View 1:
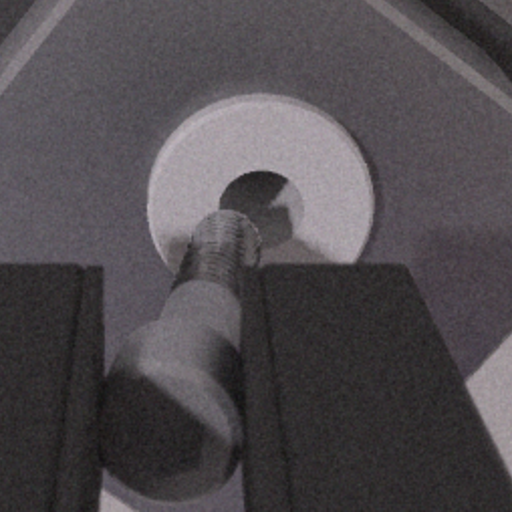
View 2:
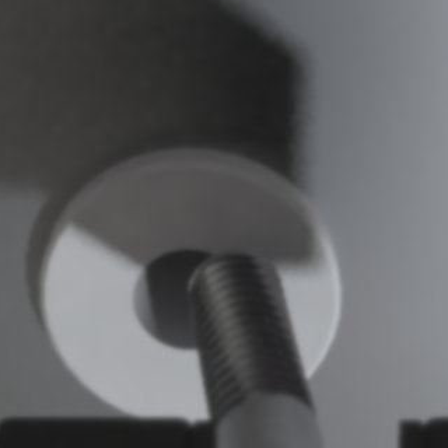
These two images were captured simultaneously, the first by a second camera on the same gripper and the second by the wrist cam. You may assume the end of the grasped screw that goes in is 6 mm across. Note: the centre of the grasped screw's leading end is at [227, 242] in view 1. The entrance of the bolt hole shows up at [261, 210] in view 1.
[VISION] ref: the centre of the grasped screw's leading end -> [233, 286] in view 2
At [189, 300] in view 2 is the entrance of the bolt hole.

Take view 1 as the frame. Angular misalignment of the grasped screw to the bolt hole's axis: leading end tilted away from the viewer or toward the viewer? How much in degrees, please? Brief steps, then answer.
Leading end at [227, 242]
20 mm back along its center line: [189, 359]
If it were straight, that would be at [241, 388]
The difference has a component of 31.4 px toward the viewer
At about 13.22 px/mm, that's 31.4 / 13.22 = 2.4 mm
Its rear end leans asin(2.4 / 20) = 7° that way, so its leading end points away from the viewer
Answer: 7 deg away

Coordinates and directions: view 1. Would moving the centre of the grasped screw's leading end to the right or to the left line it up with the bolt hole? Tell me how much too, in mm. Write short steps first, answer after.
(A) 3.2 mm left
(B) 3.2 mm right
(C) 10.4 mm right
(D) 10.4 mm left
Leading end at [227, 242], bolt hole at [261, 210]
Gap along the axis ≈ 1.8 mm
Pushed straight in, it lands at [226, 232]
Its miss has a component of 36.9 px to the left
Scale that way ≈ 11.69 px/mm
Offset = 36.9 / 11.69 = 3.2 mm
Answer: B

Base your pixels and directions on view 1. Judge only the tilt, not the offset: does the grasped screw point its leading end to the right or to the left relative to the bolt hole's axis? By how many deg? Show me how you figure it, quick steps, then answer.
Leading end at [227, 242]
20 mm back along its center line: [189, 359]
If it were straight, that would be at [241, 388]
The difference has a component of 47.4 px to the left
At about 14.79 px/mm, that's 47.4 / 14.79 = 3.2 mm
Its rear end leans asin(3.2 / 20) = 9° that way, so its leading end points to the right
Answer: 9 deg right

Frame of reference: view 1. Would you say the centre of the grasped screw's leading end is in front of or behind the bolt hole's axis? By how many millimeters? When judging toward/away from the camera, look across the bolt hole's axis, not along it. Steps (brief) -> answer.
View 1: leading end at [227, 242], bolt hole at [261, 210]
View 2: leading end at [233, 286], bolt hole at [189, 300]
Let g be the gap along the axis, d the offset away from view 1's camera, and s the offset to the right in view 1
s ≈ -3.2 mm
In view 1 it looks 2.2 mm out along the axis: 0.46 g + 0.89 d + 0.03 s = 2.2
In view 2 it looks -1.2 mm out along the axis: 0.52 g - 0.82 d + 0.23 s = -1.2
Solving: g = 1.7 mm, d = 1.7 mm
Answer: 1.7 mm behind
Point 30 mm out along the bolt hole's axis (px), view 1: [298, 442]
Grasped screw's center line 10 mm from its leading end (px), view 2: [256, 390]
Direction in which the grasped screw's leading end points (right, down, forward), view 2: [-0.17, -0.39, 0.90]
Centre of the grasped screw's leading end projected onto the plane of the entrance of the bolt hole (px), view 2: [234, 272]
